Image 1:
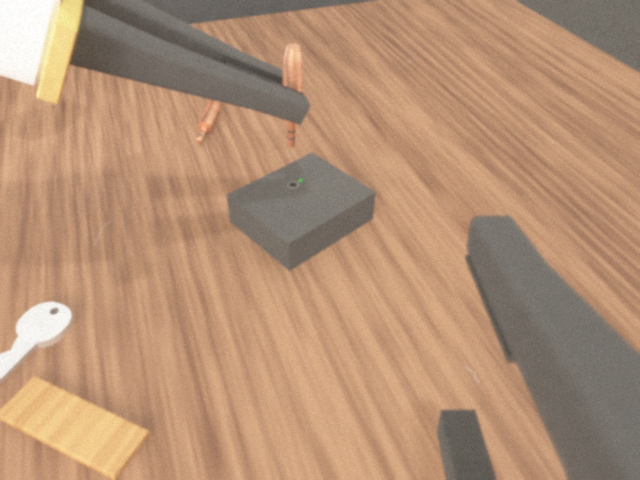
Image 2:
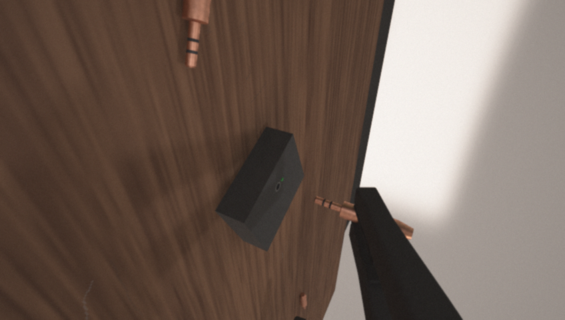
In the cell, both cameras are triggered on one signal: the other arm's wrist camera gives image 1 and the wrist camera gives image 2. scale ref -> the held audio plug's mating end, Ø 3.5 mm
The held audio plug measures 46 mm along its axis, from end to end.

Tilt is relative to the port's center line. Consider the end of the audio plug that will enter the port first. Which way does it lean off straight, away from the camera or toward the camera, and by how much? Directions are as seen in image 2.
Toward the camera, 3°
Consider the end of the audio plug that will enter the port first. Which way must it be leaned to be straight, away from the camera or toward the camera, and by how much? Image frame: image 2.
Away from the camera, 3°
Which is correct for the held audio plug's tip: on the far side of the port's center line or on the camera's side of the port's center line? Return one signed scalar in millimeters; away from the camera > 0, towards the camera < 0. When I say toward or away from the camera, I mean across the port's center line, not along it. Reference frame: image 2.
-0.6
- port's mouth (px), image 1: (293, 184)
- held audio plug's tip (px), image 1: (291, 145)
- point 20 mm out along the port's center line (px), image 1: (292, 148)
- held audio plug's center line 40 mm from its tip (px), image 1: (292, 61)
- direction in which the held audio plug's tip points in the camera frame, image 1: [-0.05, 0.72, 0.70]
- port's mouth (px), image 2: (277, 186)
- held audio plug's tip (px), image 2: (315, 199)
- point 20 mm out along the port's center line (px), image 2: (312, 198)
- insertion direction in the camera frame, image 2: [-0.88, -0.27, 0.39]
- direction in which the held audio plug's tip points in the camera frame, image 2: [-0.90, -0.29, 0.34]
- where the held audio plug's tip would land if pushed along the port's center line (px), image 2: (277, 186)
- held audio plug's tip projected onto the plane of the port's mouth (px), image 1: (292, 184)
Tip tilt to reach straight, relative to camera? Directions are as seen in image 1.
2° toward the camera.
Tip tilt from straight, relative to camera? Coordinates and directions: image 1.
2° away from the camera.
